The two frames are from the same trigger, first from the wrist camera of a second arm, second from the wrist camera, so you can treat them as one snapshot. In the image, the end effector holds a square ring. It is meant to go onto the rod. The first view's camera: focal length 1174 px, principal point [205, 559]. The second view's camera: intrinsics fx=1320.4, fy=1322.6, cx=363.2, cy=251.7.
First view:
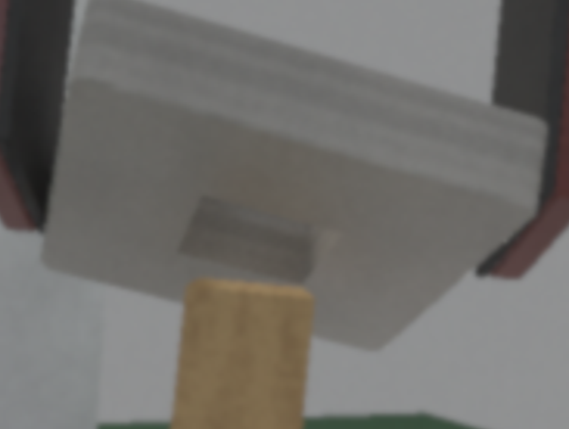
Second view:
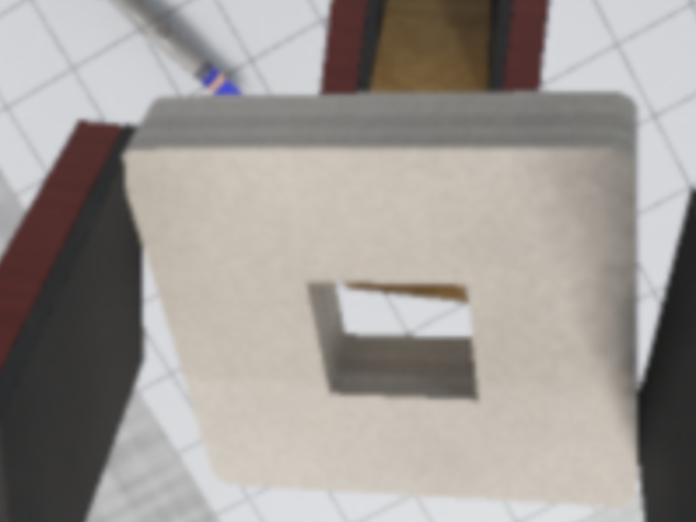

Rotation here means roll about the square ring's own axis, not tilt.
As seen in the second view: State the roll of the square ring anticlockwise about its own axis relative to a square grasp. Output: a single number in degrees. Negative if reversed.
11

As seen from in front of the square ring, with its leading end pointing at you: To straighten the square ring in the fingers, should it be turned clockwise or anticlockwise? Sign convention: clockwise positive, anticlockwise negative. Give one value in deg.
-11

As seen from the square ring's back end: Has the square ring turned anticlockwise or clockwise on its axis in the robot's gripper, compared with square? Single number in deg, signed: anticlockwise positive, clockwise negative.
11

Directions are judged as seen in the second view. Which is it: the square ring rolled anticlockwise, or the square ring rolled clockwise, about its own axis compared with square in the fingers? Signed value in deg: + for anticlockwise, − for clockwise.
11
